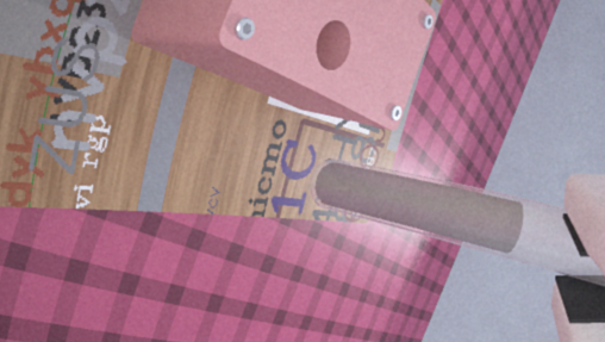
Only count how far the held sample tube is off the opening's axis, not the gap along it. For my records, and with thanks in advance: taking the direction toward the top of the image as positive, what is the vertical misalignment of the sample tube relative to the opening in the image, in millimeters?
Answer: -34 mm

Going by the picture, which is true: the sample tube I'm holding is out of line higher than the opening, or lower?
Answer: lower

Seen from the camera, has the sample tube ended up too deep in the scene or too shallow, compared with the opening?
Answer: Too shallow

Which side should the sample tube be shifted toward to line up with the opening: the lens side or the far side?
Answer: the far side

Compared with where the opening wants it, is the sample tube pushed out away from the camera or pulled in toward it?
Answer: Pulled in

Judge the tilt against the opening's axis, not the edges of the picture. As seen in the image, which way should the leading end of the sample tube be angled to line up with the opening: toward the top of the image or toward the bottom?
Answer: top

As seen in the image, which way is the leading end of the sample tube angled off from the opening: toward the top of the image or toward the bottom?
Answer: bottom

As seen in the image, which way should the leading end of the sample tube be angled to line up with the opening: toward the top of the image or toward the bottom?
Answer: top
